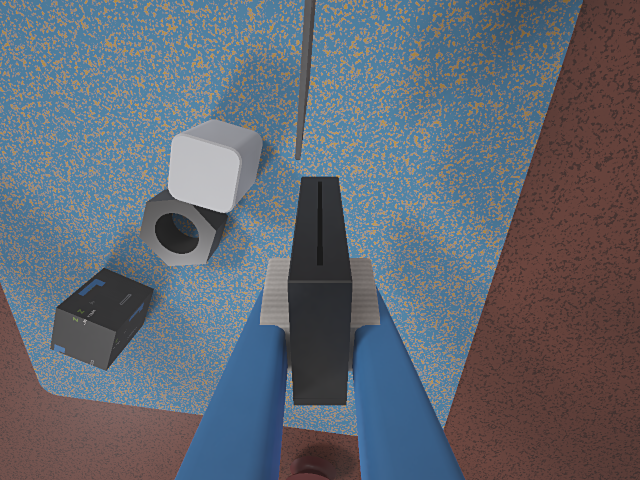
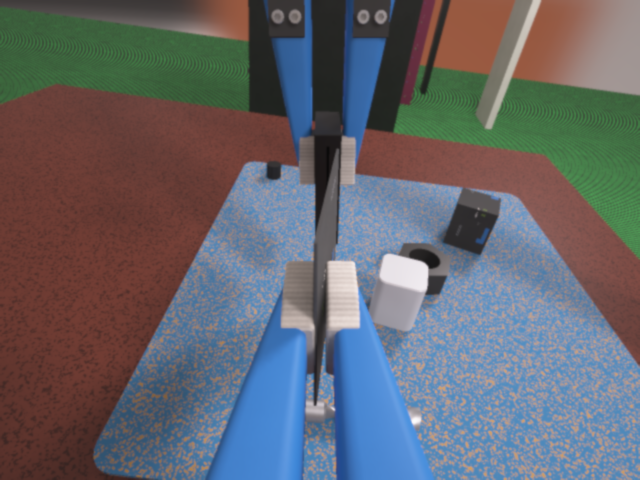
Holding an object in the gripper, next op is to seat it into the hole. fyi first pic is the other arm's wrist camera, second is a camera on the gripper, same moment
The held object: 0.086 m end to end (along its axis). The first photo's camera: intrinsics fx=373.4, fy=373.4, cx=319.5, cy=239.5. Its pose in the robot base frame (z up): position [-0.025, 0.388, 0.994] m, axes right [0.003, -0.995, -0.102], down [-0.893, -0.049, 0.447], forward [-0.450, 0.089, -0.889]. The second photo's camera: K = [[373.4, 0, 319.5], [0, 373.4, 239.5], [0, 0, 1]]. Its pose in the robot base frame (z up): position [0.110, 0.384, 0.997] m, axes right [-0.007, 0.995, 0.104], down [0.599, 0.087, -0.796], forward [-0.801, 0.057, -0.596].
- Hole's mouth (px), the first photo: [319, 214]
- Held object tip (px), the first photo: [304, 110]
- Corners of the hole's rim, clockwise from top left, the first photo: [318, 182], [321, 182], [322, 263], [317, 263]
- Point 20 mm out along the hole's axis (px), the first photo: [319, 143]
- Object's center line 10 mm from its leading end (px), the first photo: [307, 62]
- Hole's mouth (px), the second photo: [327, 194]
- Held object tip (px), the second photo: [336, 207]
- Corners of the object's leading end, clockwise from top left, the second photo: [336, 151], [338, 151], [335, 255], [333, 255]
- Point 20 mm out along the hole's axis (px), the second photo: [327, 214]
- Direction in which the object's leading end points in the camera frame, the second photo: [0.10, -0.46, 0.88]
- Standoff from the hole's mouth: 30 mm
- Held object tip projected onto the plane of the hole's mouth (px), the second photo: [334, 178]
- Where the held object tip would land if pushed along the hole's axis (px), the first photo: [306, 229]
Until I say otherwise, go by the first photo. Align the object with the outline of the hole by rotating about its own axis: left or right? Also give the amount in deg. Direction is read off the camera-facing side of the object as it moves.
0 degrees
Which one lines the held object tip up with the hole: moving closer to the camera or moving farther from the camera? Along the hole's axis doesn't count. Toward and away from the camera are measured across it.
Farther
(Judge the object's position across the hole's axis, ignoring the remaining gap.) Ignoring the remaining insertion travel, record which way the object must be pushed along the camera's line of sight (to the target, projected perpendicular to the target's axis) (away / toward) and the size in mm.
Away, 10 mm
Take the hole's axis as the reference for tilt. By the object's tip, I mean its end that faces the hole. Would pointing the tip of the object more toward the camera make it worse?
No
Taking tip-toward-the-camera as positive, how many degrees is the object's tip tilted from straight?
-7 degrees
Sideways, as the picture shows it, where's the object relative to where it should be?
Too far left
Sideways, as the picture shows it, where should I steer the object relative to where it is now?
Further right
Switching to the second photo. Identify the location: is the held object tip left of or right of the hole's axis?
Right
